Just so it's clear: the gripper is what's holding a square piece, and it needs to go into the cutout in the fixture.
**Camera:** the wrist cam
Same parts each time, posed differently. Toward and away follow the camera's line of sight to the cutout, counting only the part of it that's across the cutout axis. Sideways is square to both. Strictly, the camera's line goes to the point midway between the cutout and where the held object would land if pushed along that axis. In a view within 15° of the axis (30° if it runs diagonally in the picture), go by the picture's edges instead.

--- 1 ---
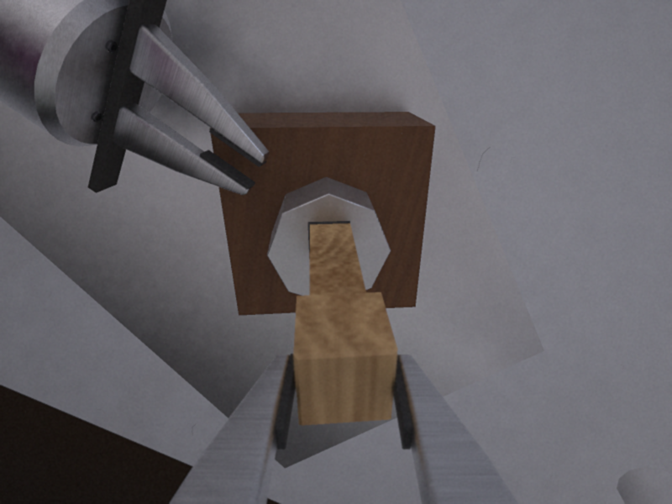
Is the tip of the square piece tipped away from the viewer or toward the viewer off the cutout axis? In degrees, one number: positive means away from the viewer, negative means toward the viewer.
-1
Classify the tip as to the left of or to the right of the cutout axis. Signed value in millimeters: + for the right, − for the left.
+0.4
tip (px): (330, 242)

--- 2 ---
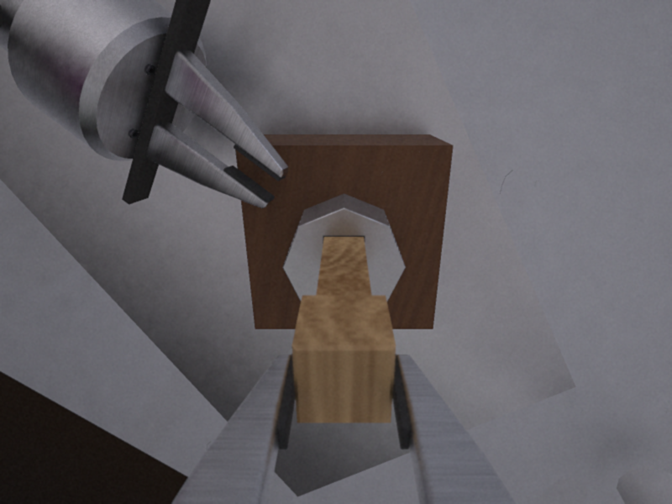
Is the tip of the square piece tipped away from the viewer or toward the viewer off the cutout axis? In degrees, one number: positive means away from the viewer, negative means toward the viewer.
0
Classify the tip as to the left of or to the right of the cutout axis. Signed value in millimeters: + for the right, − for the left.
0.0
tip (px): (343, 254)

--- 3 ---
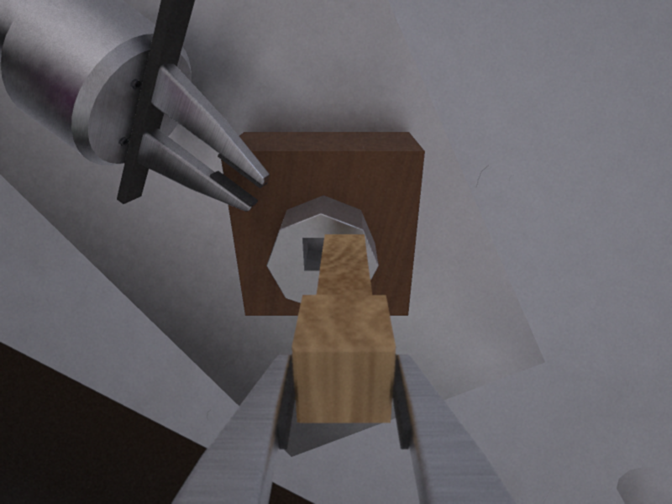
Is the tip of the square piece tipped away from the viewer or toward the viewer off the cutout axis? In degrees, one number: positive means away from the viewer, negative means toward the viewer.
+4
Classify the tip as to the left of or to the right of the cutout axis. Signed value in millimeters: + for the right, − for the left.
+11.9
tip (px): (344, 252)

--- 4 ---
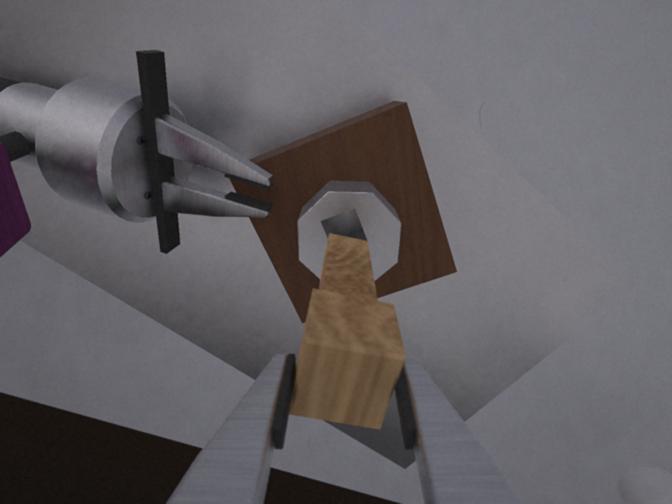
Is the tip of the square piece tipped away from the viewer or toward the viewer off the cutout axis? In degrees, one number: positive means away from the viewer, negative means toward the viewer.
0
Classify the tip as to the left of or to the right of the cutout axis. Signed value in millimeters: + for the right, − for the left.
0.0
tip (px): (344, 254)

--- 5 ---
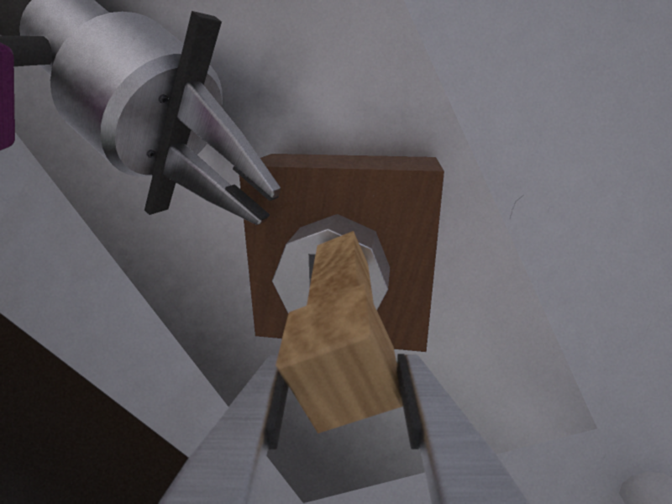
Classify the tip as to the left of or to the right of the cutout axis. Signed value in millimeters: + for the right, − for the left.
+3.1
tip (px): (342, 254)

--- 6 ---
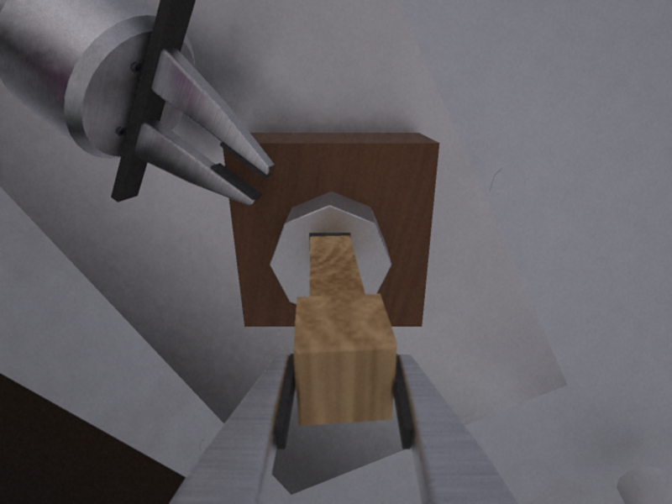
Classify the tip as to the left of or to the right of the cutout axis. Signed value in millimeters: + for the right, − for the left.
+0.1
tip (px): (330, 254)

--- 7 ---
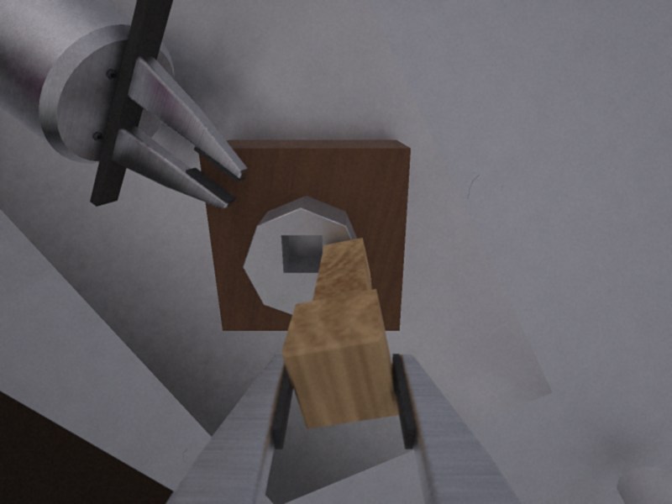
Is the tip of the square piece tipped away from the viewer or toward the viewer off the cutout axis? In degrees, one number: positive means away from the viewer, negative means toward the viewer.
0
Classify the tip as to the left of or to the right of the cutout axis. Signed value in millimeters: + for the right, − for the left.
+23.1
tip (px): (347, 259)

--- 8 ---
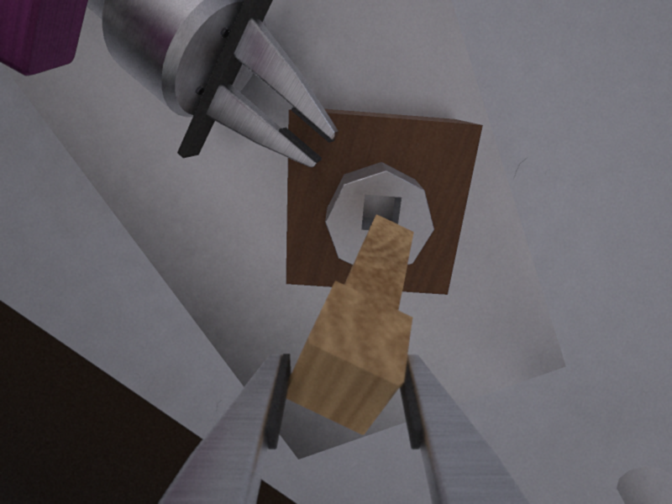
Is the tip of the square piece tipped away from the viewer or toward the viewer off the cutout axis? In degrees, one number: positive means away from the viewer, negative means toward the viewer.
-2
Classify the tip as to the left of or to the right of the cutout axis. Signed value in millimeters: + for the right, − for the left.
-1.1
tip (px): (386, 239)
